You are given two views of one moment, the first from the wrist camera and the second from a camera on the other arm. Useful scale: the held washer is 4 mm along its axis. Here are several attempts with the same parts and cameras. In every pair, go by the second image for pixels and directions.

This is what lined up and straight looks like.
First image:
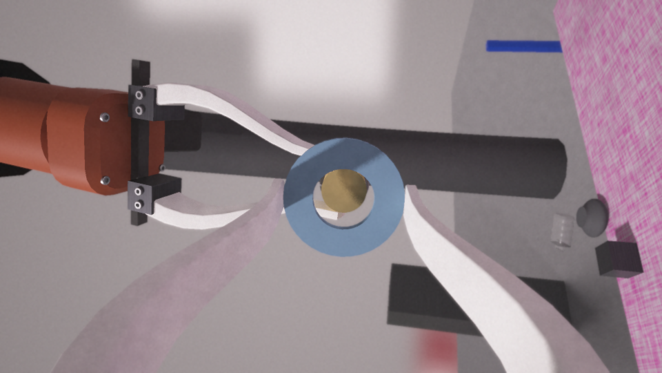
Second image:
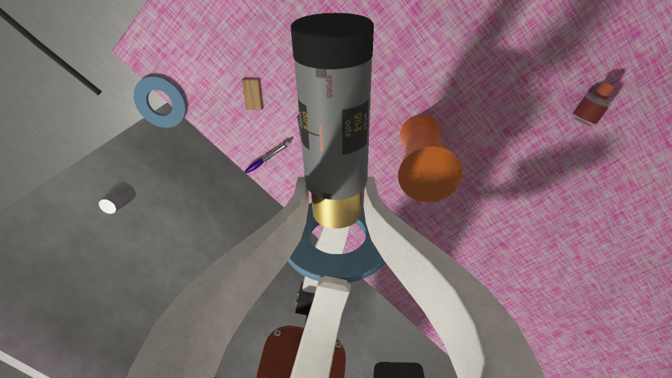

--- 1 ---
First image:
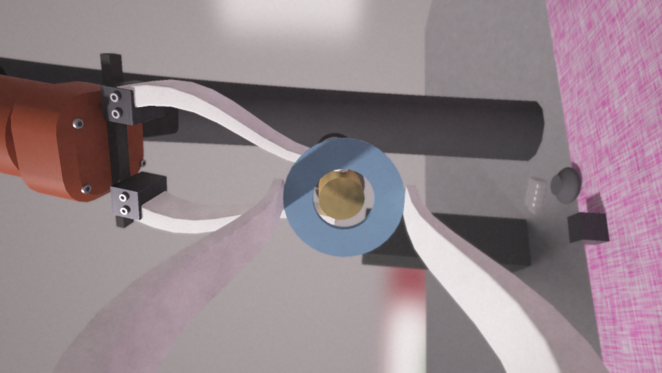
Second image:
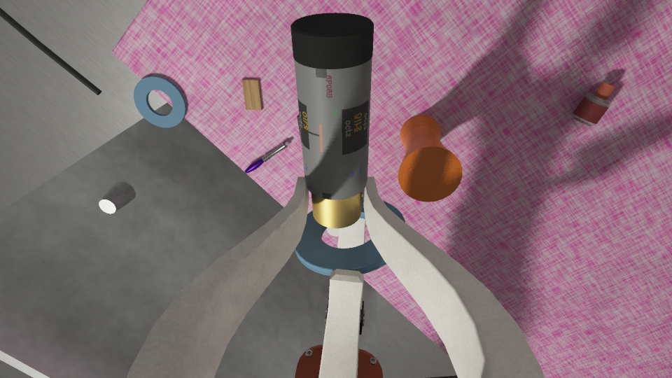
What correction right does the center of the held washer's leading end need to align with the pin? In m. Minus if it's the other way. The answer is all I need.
-0.005

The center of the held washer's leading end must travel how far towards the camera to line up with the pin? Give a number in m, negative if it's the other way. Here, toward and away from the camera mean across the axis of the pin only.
-0.001

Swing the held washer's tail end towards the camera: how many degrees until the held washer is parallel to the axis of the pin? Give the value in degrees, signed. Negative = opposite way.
-6

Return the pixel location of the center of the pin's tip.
(337, 211)

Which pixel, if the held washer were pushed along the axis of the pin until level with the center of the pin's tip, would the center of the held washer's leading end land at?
(348, 212)

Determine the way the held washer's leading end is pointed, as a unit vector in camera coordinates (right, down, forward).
[-0.17, -0.83, -0.53]

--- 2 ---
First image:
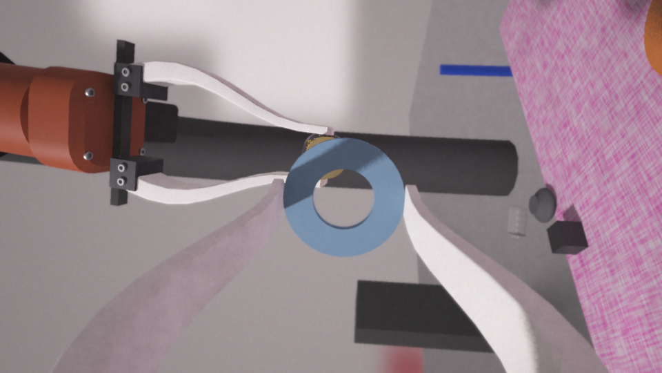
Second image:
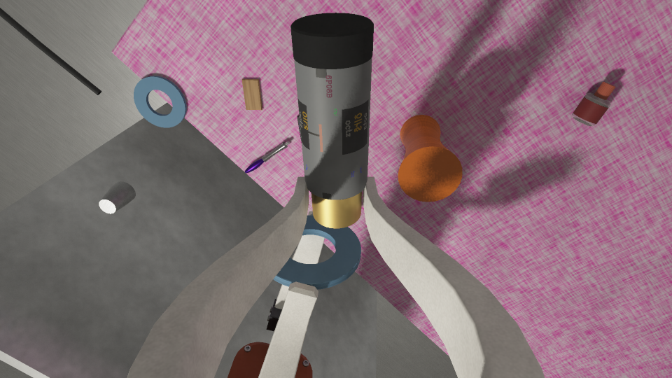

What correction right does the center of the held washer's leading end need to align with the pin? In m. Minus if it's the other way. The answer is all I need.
0.014

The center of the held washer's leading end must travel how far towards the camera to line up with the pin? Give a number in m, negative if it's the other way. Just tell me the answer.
0.009

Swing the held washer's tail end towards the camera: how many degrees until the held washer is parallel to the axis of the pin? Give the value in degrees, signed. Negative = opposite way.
-5

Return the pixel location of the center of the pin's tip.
(337, 211)

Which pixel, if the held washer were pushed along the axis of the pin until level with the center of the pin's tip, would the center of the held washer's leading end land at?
(306, 200)

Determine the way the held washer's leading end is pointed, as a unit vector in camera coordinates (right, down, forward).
[0.05, -0.84, -0.54]

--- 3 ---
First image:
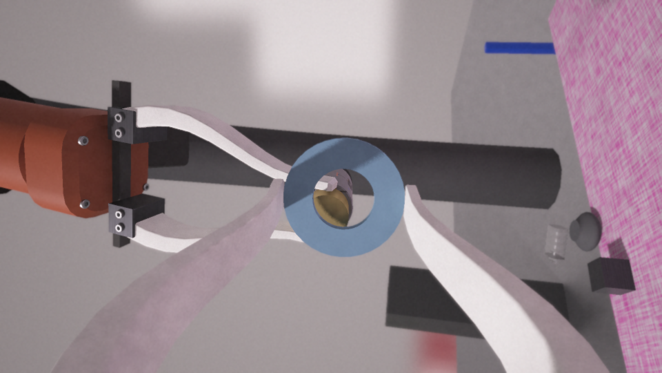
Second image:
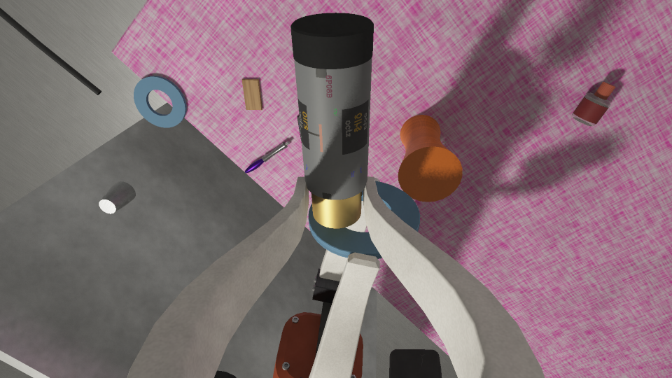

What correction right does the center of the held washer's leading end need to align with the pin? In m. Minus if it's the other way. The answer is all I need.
-0.012

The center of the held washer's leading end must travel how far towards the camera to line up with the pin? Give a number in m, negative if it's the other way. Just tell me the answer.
0.007

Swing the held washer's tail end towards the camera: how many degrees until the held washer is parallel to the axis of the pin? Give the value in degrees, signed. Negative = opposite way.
-1

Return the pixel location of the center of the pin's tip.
(337, 211)

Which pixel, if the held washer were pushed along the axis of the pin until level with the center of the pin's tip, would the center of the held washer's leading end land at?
(364, 201)

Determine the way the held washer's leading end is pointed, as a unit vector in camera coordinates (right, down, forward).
[-0.03, -0.80, -0.60]

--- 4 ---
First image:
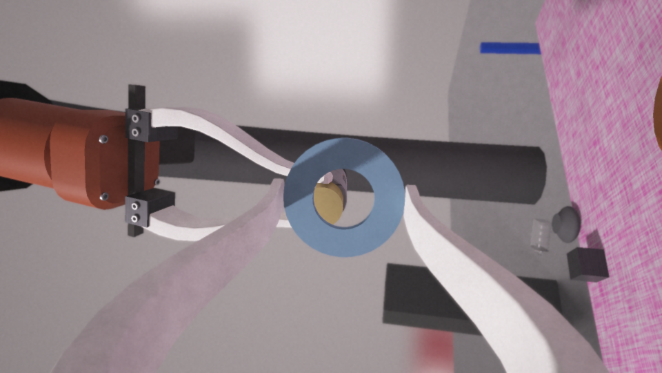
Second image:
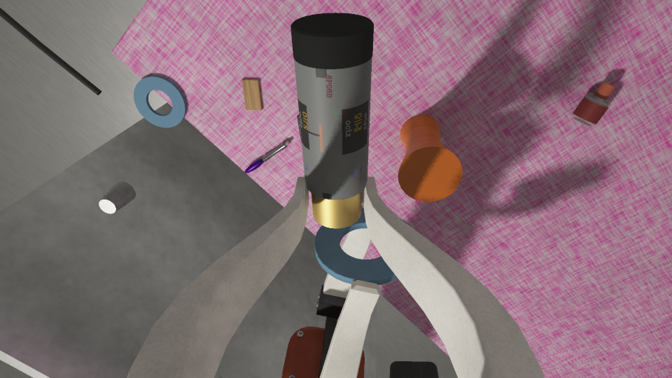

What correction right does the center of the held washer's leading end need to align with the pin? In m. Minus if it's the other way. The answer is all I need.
-0.014

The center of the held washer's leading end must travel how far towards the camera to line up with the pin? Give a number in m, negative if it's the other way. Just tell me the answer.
0.010

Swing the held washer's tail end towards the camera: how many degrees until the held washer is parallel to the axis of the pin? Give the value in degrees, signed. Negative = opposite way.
-2

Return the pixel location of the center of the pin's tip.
(337, 211)

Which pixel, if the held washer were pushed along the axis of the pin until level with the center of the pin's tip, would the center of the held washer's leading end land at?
(367, 197)

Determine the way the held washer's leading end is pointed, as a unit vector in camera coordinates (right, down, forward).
[-0.04, -0.81, -0.59]

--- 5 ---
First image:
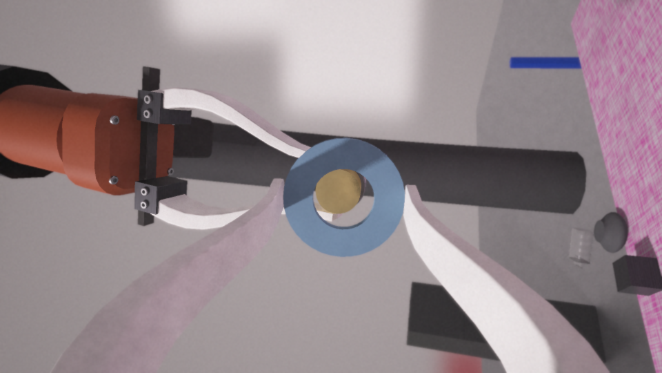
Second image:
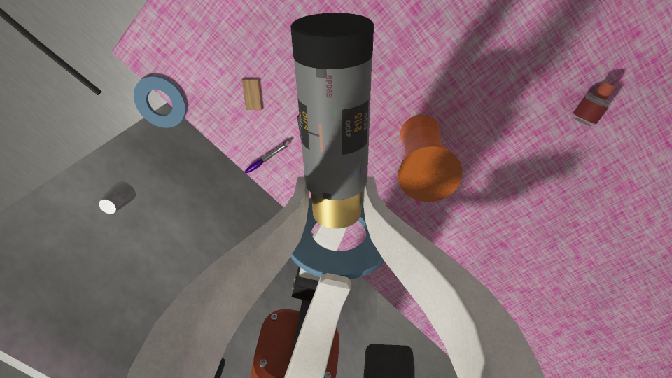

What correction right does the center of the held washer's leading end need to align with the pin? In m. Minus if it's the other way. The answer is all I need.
-0.001

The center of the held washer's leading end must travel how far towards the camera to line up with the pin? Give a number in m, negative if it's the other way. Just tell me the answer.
0.004

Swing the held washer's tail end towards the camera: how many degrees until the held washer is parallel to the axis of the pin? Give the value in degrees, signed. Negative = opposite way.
4

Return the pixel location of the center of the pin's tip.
(337, 211)

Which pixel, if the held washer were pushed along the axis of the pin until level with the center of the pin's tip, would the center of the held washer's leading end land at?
(338, 206)

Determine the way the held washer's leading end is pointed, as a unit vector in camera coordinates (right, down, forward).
[0.02, -0.74, -0.67]
